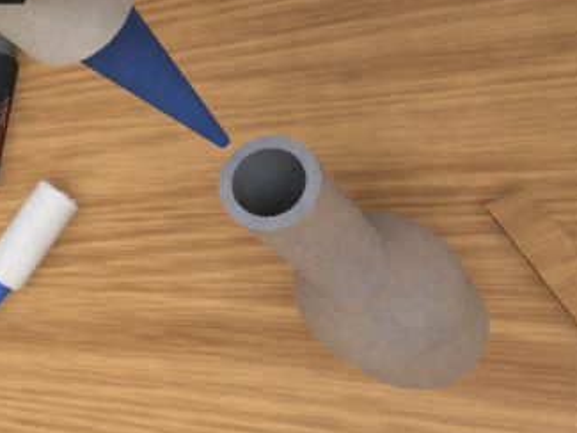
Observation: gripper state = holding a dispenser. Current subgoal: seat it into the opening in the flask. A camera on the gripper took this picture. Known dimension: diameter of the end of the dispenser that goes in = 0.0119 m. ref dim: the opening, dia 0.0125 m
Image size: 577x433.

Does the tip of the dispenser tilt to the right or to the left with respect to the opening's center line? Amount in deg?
1 deg right
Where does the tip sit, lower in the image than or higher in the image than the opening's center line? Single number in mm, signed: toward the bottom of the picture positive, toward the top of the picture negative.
-8.8
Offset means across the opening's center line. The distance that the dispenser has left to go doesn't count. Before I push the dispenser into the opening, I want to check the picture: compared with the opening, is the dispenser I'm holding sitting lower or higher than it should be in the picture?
higher
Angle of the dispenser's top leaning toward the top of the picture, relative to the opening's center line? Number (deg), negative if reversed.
0
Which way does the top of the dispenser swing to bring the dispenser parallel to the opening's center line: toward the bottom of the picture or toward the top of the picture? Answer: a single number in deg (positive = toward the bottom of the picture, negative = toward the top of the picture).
0
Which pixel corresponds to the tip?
[223, 141]
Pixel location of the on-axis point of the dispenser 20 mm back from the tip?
[176, 98]
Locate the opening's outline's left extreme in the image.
[232, 190]
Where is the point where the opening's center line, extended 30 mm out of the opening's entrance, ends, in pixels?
[199, 114]
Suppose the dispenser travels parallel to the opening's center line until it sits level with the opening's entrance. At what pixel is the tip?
[226, 144]
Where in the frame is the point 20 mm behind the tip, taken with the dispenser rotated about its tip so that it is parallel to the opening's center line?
[177, 97]
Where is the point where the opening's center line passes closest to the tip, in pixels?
[264, 178]
